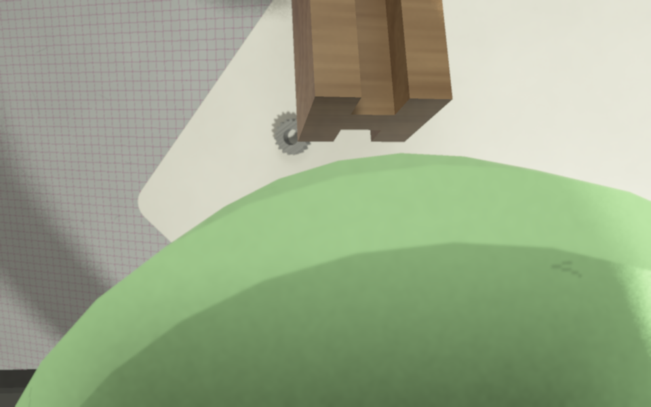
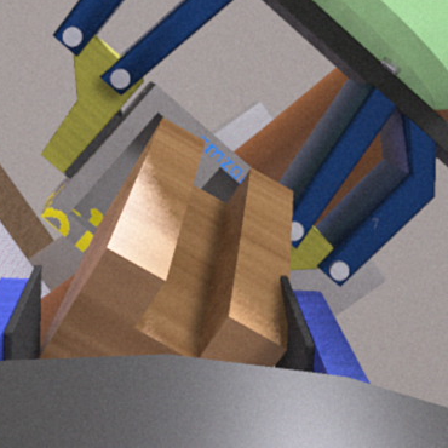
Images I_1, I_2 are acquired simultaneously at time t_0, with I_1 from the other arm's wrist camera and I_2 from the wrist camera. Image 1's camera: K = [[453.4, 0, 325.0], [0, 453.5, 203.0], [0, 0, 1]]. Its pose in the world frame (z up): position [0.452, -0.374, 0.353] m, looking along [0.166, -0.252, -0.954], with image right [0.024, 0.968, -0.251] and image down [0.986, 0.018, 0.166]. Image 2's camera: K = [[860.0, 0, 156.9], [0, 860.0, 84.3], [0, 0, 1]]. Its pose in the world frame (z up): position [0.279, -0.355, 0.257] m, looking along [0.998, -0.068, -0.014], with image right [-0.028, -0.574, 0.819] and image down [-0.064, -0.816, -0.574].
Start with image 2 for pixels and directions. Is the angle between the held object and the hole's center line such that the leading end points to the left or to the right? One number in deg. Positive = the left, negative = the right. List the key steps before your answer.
Leading end at (192, 210)
30 mm back along its center line: (169, 292)
If it were straight, that would be at (211, 242)
The difference has a component of 39.8 px to the left
At about 5.87 px/mm, that's 39.8 / 5.87 = 6.8 mm
Its tail end leans asin(6.8 / 30) = 13° that way, so its leading end points to the right
Final answer: -13

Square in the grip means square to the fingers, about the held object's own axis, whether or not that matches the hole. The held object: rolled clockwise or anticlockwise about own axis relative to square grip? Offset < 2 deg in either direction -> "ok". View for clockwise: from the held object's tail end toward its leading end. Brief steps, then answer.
Across its leading end, its midline runs from (128, 174) to (254, 246)
Square in the fingers, that would run from (120, 202) to (264, 218)
So it's rolled about 26° clockwise
Final answer: clockwise

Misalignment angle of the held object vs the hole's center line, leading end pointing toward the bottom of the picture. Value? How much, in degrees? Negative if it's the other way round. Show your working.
Leading end at (192, 210)
30 mm back along its center line: (169, 292)
If it were straight, that would be at (211, 242)
The difference has a component of 51.9 px toward the bottom of the picture
At about 5.84 px/mm, that's 51.9 / 5.84 = 8.9 mm
Its tail end leans asin(8.9 / 30) = 17° that way, so its leading end points toward the top of the picture
Final answer: -17

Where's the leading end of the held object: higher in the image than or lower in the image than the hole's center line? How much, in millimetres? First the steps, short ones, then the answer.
Leading end at (192, 210), hole at (164, 206)
Gap along the axis ≈ 30.4 mm
Pushed straight in, it lands at (178, 187)
Its miss has a component of 19.2 px toward the top of the picture
Scale that way ≈ 4.17 px/mm
Offset = 19.2 / 4.17 = 4.6 mm
Final answer: higher, 4.6 mm

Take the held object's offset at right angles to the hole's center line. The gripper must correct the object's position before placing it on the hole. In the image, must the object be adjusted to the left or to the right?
To the left

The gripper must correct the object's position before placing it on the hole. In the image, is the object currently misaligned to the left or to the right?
To the right

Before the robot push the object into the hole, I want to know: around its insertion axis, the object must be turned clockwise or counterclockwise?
Clockwise

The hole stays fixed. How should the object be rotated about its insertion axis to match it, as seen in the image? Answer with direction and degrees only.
clockwise 12 degrees
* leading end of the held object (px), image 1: (366, 122)
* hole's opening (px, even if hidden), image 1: (365, 238)
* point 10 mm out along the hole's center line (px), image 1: (364, 201)
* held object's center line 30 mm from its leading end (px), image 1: (358, 7)
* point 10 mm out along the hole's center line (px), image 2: (167, 214)
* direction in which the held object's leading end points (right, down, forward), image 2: [0.16, -0.33, 0.93]
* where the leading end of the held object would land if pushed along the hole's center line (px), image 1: (368, 245)

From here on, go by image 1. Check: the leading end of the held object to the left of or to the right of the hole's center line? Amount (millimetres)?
right, 0.9 mm

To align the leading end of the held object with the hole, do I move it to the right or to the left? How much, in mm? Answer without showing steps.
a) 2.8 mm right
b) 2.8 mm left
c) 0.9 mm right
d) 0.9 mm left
d
